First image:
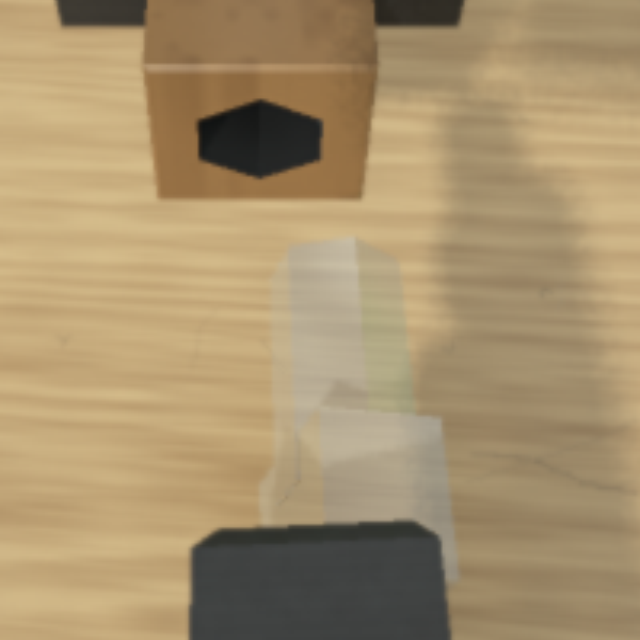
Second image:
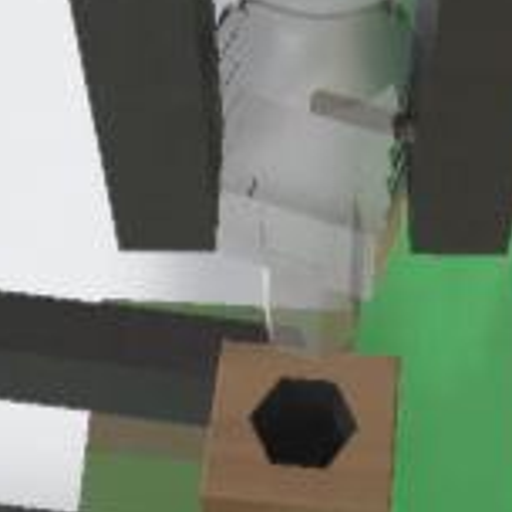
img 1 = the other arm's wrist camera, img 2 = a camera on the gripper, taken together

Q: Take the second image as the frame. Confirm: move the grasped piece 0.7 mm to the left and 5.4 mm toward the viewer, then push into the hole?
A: No. Roll the grasped piece 15° anticlockwise, as seen from its tail end. Then make that move, and push it straight in.
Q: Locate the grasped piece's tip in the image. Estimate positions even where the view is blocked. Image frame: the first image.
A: [333, 267]
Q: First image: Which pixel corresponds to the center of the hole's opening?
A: [260, 140]
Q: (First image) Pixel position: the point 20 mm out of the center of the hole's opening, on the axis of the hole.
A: [260, 382]
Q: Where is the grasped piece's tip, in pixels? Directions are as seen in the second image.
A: [310, 321]
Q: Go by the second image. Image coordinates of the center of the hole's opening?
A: [303, 422]
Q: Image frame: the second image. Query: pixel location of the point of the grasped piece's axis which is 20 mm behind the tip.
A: [312, 200]
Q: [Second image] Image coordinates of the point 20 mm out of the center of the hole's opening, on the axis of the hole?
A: [303, 323]
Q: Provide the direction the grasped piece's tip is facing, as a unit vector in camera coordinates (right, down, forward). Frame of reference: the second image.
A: [0.00, 0.58, 0.81]
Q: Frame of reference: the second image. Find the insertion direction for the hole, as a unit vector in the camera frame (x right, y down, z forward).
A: [0.00, 0.57, 0.82]
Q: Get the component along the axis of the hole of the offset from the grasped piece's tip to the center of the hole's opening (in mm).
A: 11.1
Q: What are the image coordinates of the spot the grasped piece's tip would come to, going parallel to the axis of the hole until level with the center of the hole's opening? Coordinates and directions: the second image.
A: [310, 374]
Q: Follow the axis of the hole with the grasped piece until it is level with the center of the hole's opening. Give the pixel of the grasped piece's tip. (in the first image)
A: [328, 142]
